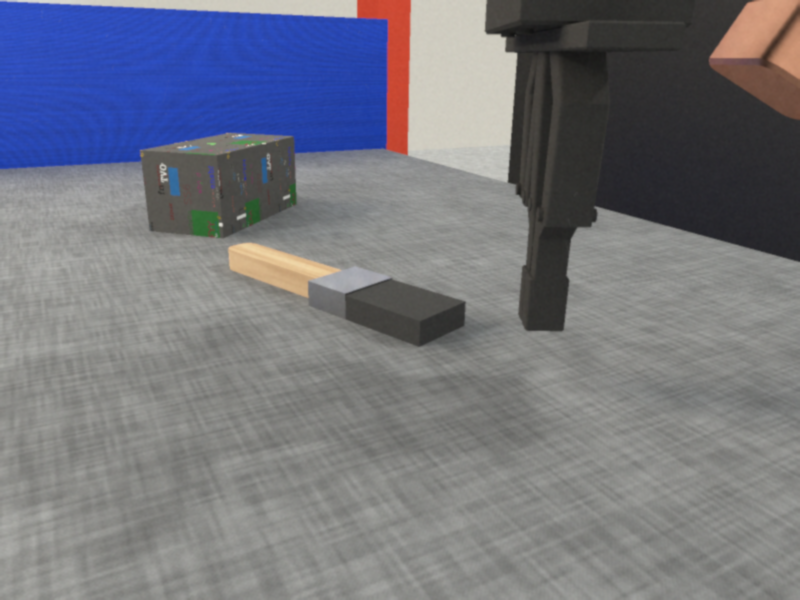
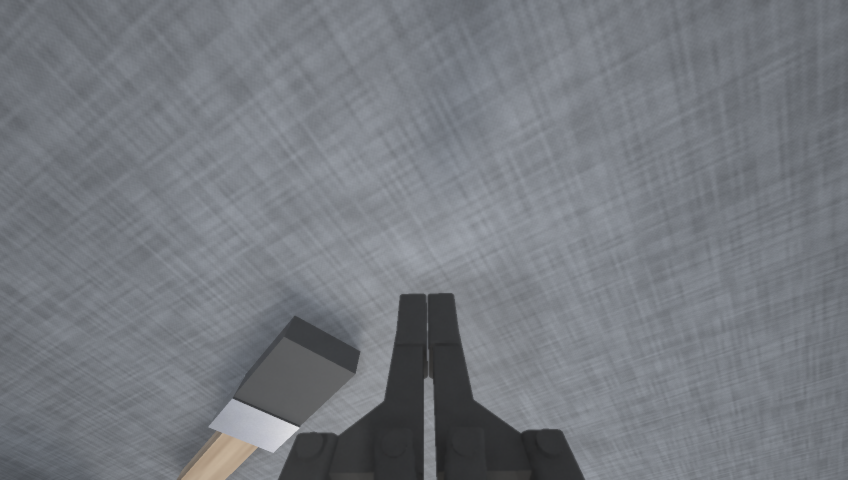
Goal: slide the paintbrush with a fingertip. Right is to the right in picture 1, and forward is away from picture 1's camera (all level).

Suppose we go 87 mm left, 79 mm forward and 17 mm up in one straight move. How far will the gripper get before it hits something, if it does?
All the way
